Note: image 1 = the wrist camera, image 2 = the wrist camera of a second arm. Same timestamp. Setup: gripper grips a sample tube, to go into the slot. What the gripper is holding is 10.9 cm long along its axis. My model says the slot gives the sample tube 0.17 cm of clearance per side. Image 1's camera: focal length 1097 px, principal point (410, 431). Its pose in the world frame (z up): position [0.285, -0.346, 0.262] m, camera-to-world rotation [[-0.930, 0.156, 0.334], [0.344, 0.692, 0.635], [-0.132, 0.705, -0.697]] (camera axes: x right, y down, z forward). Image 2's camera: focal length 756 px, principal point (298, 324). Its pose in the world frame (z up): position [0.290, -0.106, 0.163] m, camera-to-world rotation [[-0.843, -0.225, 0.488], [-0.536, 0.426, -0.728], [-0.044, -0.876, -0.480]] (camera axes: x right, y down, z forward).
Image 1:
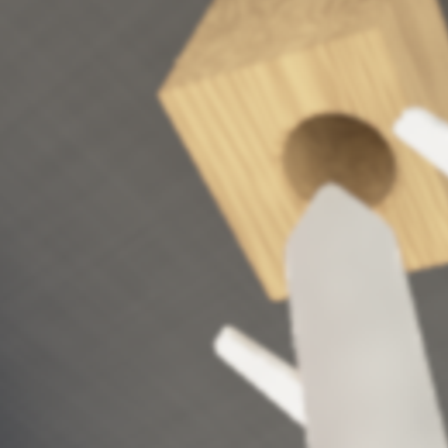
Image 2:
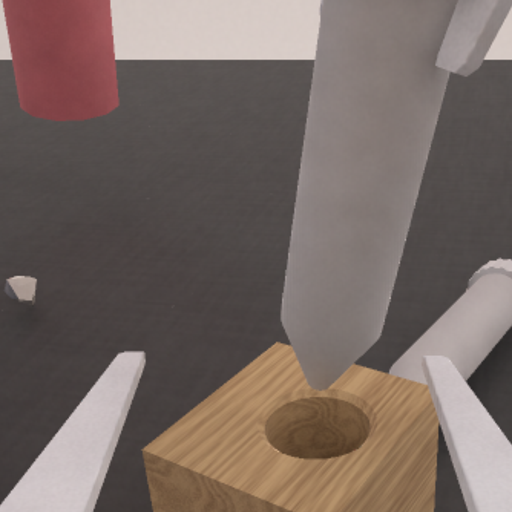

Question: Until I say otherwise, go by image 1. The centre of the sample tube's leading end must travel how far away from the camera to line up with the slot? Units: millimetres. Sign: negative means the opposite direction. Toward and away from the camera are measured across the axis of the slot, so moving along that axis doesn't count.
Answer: 0.8

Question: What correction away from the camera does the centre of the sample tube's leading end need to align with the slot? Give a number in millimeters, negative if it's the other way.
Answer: 0.8

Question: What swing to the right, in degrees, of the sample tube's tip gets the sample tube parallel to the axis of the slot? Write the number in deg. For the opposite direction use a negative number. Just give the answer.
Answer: 16

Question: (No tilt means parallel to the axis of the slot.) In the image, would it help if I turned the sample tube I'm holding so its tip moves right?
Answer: Yes

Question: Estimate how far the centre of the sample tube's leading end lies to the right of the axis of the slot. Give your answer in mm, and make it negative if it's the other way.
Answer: 0.3

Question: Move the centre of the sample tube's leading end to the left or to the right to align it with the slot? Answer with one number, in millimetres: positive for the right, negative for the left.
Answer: -0.3
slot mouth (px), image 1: (337, 169)
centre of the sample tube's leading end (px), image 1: (330, 196)
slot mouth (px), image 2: (317, 421)
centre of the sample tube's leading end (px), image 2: (319, 381)
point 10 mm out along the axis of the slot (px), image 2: (315, 387)
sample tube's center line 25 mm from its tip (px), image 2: (334, 304)
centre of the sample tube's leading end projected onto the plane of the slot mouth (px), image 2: (320, 421)
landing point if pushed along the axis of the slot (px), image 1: (340, 167)
